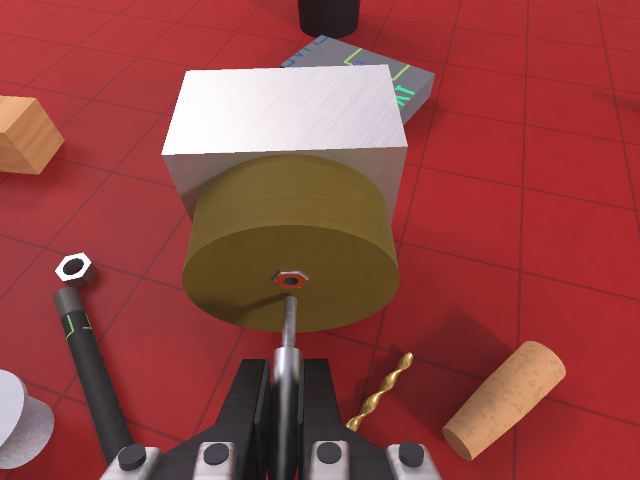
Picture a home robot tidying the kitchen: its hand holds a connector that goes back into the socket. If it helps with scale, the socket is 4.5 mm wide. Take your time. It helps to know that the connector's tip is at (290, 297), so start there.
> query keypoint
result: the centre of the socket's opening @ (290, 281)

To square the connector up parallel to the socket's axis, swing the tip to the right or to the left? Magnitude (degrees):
2° left
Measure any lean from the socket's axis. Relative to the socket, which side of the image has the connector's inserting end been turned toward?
Right
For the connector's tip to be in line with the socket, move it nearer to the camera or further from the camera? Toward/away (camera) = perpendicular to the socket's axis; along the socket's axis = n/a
nearer
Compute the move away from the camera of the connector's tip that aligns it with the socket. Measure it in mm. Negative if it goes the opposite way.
-10.0
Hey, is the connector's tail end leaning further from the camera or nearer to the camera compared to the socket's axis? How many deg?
1° nearer
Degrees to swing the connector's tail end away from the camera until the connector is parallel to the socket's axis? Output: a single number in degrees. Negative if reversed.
+1
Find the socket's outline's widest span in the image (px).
15
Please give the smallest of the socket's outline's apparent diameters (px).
8
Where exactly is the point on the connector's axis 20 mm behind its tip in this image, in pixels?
(287, 359)
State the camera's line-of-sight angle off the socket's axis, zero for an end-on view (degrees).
60
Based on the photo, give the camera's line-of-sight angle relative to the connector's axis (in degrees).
61
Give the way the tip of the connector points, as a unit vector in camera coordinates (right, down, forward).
[0.00, -0.80, 0.61]
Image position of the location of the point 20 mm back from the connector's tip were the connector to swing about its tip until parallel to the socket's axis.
(289, 359)
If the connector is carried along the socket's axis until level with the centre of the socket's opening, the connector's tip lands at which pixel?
(290, 296)
